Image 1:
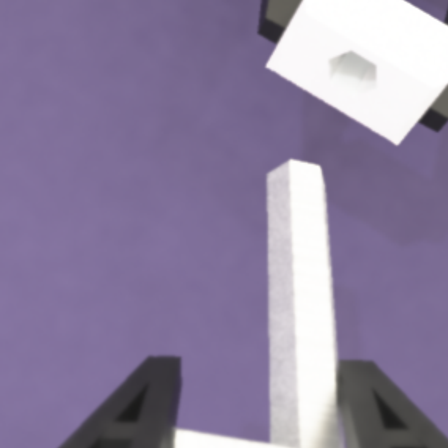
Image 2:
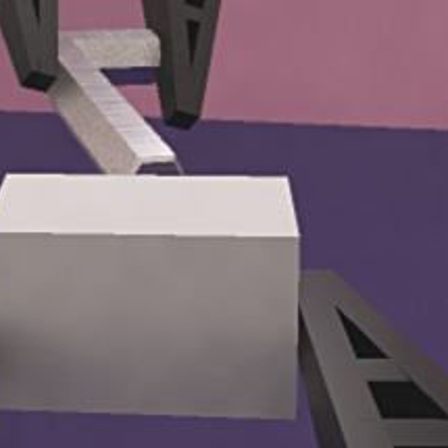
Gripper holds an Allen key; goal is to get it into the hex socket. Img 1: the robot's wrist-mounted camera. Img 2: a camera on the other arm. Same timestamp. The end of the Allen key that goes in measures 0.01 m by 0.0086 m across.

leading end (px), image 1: (296, 177)
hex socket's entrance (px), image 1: (352, 73)
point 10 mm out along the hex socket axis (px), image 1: (335, 105)
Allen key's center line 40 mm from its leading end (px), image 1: (305, 400)
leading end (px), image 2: (155, 188)
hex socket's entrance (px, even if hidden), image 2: (148, 240)
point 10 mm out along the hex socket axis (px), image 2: (151, 203)
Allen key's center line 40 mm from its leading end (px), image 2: (71, 83)
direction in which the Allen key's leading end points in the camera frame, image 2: [0.27, 0.28, -0.92]
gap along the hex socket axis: 25.4 mm
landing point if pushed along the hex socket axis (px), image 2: (147, 279)
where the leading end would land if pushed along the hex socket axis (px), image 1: (342, 90)

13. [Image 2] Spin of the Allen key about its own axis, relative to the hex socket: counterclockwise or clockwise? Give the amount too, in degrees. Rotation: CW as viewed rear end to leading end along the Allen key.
counterclockwise, 5°

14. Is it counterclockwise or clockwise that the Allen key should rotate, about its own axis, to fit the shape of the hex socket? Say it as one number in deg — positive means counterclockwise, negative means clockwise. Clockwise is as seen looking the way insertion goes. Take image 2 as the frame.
-5

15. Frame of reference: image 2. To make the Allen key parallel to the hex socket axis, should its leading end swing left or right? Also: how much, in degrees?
left, 22°

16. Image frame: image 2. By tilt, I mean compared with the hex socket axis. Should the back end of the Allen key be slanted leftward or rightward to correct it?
It should be slanted rightward.

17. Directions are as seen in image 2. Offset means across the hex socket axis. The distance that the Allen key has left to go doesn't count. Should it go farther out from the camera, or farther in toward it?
Farther in toward the camera, 4.6 mm.

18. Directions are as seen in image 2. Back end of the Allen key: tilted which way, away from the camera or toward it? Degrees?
Toward the camera, 2°

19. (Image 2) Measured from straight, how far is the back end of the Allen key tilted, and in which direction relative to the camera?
2°, toward the camera
